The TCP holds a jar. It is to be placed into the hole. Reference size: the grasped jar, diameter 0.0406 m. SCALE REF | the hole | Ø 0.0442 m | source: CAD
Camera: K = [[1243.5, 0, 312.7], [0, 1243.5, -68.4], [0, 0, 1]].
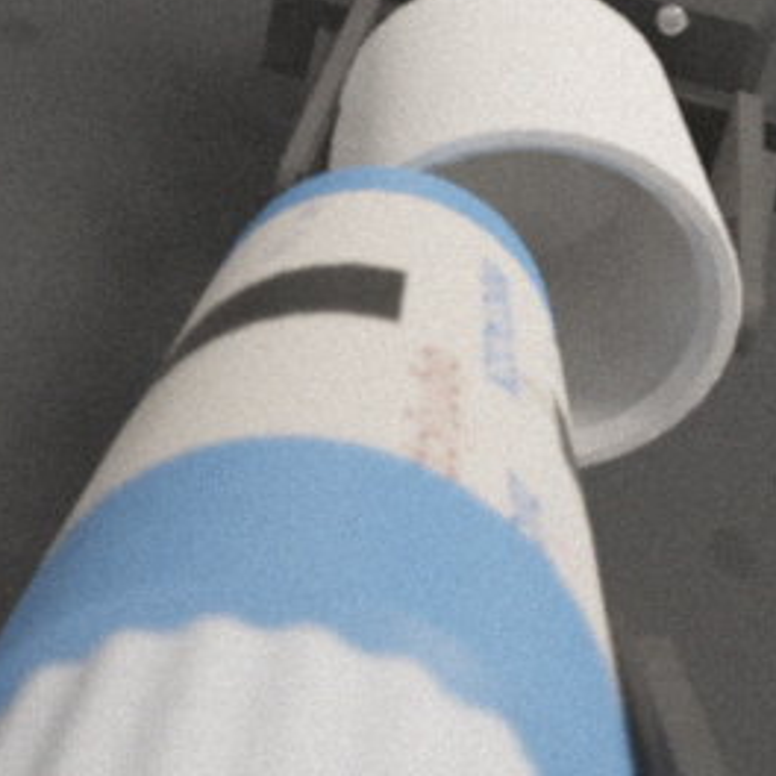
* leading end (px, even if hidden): x=381, y=326
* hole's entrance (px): x=524, y=310
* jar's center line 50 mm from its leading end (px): x=338, y=555
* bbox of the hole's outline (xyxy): [349, 159, 703, 447]
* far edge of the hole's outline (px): x=527, y=448
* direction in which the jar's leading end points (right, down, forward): [0.13, -0.06, 0.99]
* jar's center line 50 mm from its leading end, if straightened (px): x=366, y=715
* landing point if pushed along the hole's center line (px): x=383, y=296

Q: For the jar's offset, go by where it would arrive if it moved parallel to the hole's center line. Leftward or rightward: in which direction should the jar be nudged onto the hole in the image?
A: Rightward

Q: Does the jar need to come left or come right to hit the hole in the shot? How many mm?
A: Right, 17.6 mm

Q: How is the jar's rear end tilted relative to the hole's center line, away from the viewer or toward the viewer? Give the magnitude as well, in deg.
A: toward, 17.8°

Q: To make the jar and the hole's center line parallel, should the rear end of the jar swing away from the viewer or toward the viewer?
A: away

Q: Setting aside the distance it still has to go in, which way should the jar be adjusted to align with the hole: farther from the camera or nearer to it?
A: Farther

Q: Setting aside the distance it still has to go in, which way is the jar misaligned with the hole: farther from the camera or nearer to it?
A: Nearer

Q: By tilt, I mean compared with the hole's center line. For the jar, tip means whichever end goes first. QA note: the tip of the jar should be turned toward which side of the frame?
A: Left

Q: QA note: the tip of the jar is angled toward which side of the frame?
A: Right
